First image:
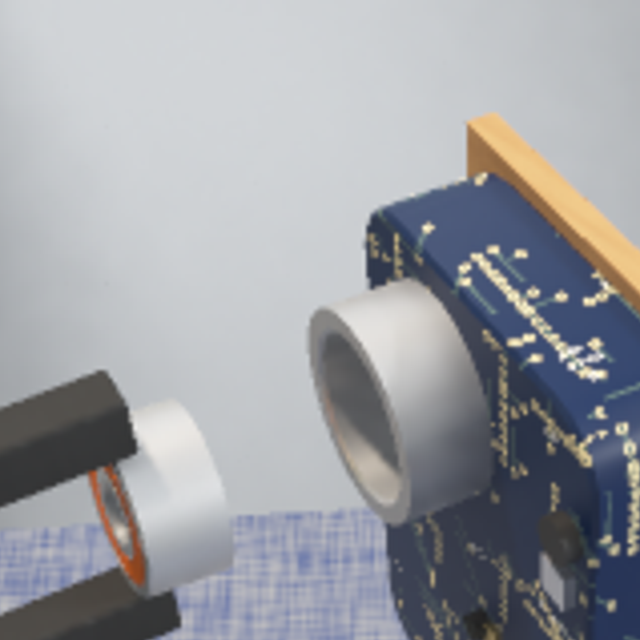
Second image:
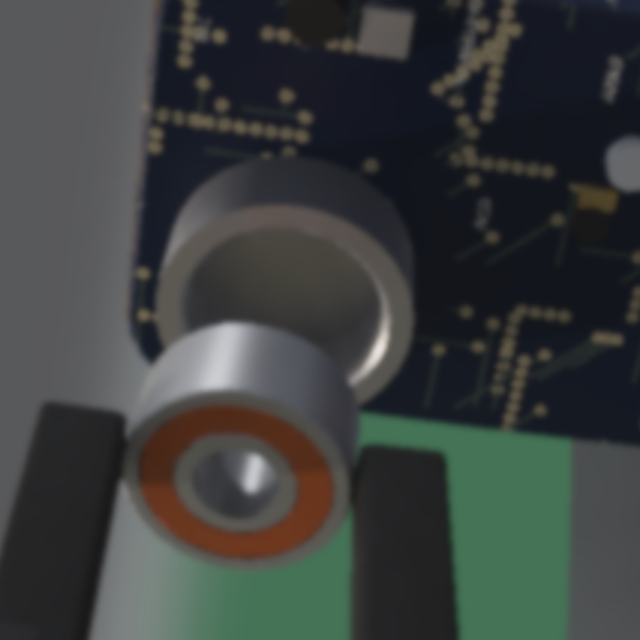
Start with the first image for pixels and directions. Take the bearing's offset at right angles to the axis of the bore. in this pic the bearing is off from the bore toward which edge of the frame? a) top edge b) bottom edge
b

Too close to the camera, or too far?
Too close.
